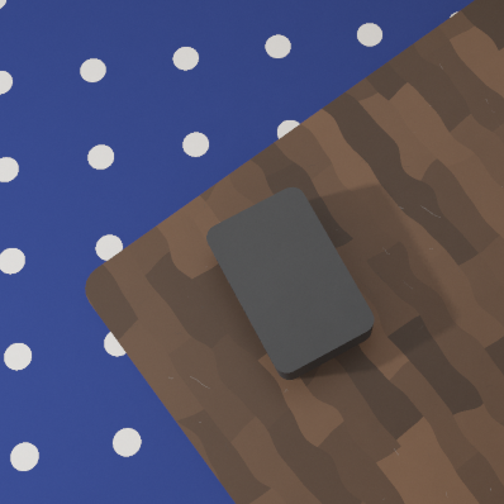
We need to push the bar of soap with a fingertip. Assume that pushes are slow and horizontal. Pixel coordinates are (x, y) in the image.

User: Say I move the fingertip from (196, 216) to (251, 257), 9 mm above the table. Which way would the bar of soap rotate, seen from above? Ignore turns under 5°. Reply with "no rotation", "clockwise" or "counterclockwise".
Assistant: no rotation
